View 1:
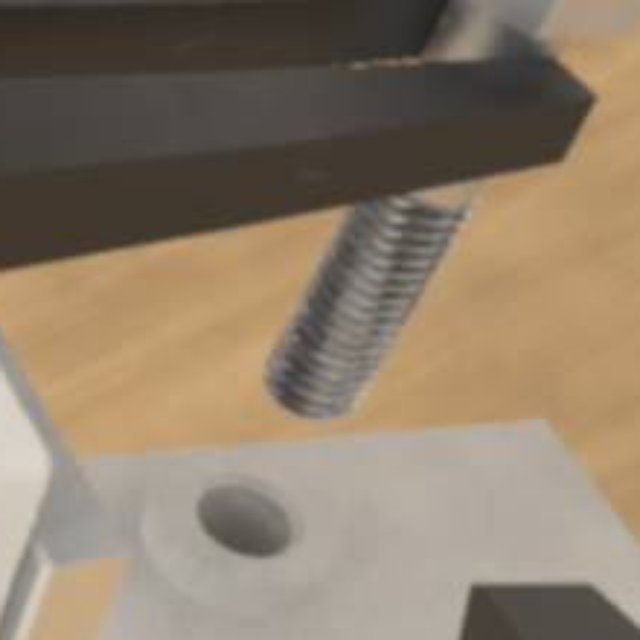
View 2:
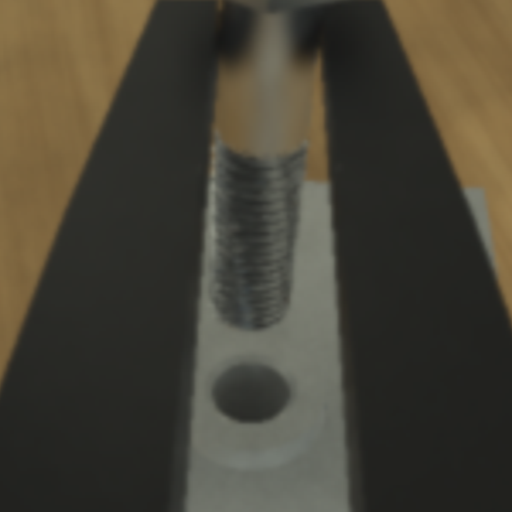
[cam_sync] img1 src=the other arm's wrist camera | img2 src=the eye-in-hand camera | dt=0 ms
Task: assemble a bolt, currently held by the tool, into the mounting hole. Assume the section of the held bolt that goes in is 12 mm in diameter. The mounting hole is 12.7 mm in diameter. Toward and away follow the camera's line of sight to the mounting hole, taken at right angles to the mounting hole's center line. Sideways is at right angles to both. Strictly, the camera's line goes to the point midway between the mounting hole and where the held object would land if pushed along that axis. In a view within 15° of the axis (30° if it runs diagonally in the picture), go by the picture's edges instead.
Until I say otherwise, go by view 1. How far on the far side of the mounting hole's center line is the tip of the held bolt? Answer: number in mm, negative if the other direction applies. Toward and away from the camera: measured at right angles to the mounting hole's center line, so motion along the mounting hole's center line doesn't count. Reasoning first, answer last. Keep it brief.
View 1: leading end at (307, 389), mounting hole at (247, 515)
View 2: leading end at (249, 303), mounting hole at (250, 388)
Let g be the gap along the axis, d the offset away from view 1's camera, and s the offset to the right in view 1
s ≈ -0.3 mm
In view 1 it looks 16.6 mm out along the axis: 0.74 g + 0.67 d = 16.6
In view 2 it looks -0.3 mm across the axis (right is positive): -0.68 d + 0.73 s = -0.3
Solving: g = 22.3 mm, d = 0.1 mm
=> 0.1
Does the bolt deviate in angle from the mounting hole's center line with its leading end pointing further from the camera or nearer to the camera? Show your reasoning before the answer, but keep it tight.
If it were straight, the bolt would be seen about 52° from end-on
It's seen about 51° from end-on
Its back end leans 52 - 51 = 1° nearer to the camera, so its leading end points further from the camera
=> further
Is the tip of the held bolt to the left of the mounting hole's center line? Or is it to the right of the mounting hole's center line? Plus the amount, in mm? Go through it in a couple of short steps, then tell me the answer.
Leading end at (307, 389), mounting hole at (247, 515)
Gap along the axis ≈ 22.3 mm
Pushed straight in, it lands at (245, 513)
Its miss has a component of 2.3 px to the left
Scale that way ≈ 8.01 px/mm
Offset = 2.3 / 8.01 = 0.3 mm
=> left, 0.3 mm
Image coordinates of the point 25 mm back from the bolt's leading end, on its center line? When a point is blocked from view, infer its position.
(393, 232)
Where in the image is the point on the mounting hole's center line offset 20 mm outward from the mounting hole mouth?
(302, 404)
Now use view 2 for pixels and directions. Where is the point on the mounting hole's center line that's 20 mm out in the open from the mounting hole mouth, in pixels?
(251, 312)
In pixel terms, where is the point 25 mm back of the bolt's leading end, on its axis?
(258, 178)
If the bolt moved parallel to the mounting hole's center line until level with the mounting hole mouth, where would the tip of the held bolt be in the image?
(249, 389)
